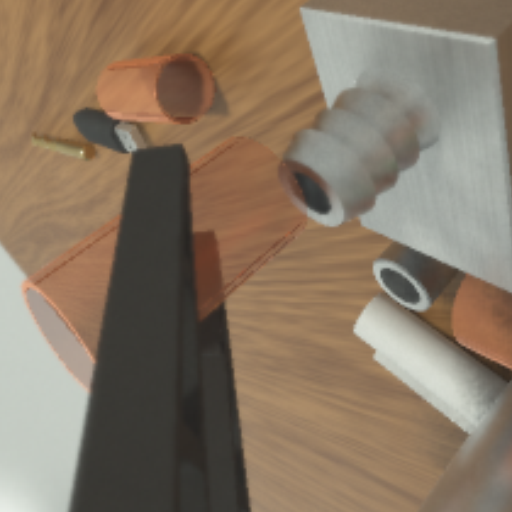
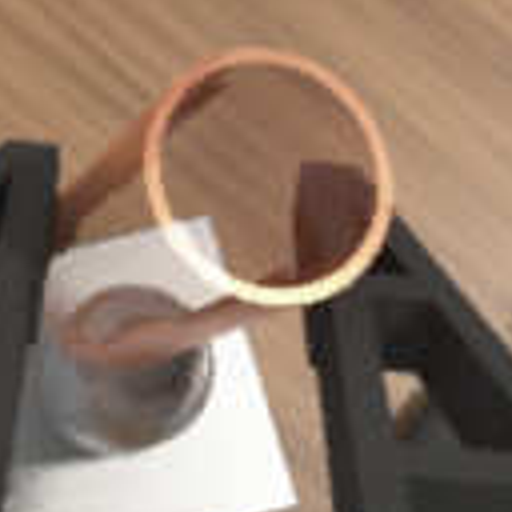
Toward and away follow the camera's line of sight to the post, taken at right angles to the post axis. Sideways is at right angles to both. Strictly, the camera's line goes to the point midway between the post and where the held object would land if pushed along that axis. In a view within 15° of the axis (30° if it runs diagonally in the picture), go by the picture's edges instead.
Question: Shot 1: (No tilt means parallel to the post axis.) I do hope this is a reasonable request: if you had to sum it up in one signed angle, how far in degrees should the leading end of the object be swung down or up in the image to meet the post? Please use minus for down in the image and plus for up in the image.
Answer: +3.9°
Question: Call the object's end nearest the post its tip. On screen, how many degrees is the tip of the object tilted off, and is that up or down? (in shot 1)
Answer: 3.9°, down
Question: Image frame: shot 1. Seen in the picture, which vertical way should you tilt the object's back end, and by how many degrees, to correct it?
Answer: Down, 3.9°
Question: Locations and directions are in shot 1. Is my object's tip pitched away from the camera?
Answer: Yes.
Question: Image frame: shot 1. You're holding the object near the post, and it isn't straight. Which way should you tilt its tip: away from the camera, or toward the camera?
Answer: toward
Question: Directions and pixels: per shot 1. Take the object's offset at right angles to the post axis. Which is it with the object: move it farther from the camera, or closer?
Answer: Move it closer to the camera, 7 mm.
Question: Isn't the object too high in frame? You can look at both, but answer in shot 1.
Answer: Yes
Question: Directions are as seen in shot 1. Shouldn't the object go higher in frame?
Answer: No
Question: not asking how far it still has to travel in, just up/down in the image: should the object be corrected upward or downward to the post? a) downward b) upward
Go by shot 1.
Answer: a
